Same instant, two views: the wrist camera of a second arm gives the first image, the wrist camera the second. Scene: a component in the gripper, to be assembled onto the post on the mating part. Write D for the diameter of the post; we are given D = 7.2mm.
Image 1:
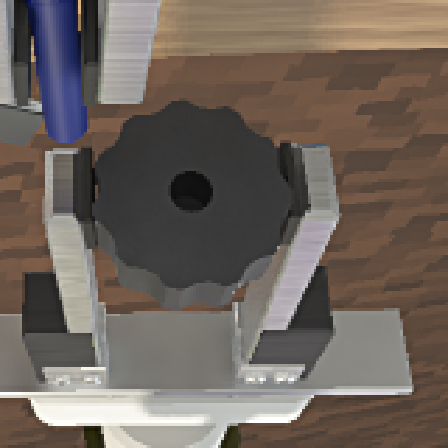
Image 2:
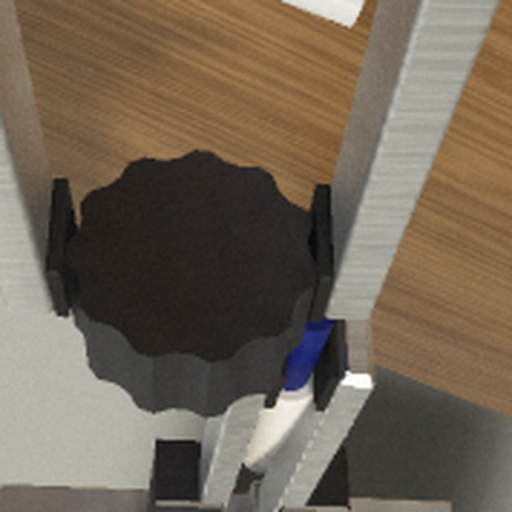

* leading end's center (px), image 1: (191, 191)
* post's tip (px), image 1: (66, 124)
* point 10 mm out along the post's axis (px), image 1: (70, 155)
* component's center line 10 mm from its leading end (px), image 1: (187, 208)
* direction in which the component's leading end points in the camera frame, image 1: [-0.06, -0.42, -0.91]
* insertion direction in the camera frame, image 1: [-0.07, -0.58, -0.81]
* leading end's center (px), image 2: (189, 313)
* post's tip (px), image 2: (315, 310)
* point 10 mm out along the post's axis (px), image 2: (323, 289)
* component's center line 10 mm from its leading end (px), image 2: (191, 277)
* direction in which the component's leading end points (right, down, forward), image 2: [-0.04, 0.51, 0.86]
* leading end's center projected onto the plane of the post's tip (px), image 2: (189, 340)
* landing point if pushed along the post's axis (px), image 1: (194, 150)
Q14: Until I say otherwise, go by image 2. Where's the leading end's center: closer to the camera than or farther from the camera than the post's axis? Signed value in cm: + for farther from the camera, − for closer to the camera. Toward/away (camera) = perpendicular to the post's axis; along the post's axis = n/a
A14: -1.0
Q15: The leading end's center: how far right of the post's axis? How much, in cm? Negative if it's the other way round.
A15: -1.9
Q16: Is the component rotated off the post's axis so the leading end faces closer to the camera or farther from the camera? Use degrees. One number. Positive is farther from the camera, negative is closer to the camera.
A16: -11
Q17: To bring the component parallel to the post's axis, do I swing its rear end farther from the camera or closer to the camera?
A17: closer
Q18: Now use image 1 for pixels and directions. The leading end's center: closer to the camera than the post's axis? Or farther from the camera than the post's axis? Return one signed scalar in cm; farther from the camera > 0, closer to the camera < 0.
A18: -0.5
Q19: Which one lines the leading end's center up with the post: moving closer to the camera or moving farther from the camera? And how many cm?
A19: 0.5 cm farther
